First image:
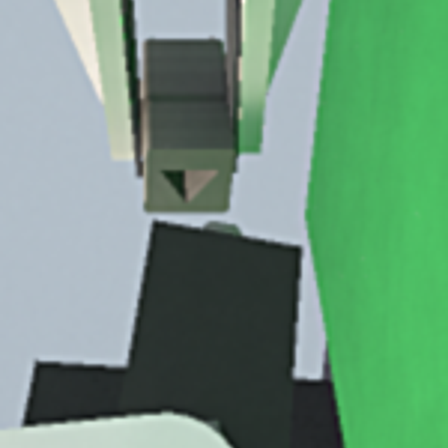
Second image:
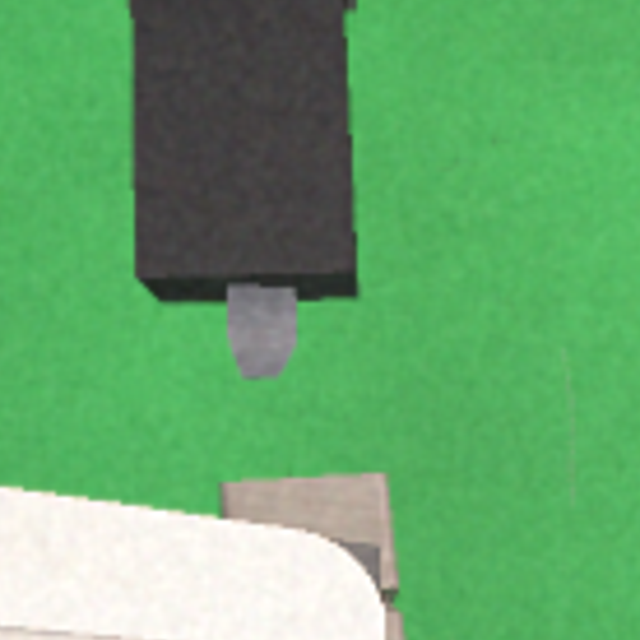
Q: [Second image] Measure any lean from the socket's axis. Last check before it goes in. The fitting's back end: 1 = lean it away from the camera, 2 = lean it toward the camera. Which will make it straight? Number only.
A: 1
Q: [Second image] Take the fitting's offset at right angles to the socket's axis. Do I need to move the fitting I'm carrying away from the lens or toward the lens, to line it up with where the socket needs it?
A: I need to move it toward the lens.
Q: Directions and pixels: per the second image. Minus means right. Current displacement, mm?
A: 3 mm
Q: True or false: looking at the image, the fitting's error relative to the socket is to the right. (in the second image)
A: False
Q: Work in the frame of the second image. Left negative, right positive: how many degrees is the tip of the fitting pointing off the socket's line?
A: -3°
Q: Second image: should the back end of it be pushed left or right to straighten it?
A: left
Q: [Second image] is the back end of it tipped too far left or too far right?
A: right
